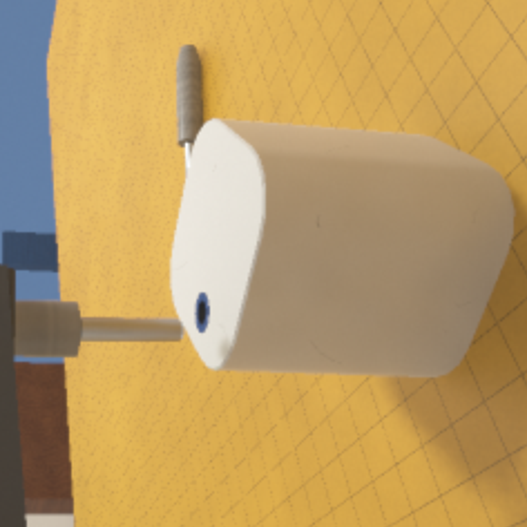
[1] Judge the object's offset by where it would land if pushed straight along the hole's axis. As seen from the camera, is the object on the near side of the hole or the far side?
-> near
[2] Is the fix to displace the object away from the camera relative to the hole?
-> Yes
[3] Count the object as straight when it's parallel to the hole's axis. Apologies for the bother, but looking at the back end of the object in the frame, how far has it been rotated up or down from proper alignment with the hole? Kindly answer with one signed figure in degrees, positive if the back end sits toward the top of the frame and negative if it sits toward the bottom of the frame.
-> -2°
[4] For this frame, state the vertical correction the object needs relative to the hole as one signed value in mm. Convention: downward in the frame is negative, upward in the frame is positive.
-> +3.3 mm
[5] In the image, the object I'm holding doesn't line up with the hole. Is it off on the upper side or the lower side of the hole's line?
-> lower
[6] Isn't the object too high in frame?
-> No
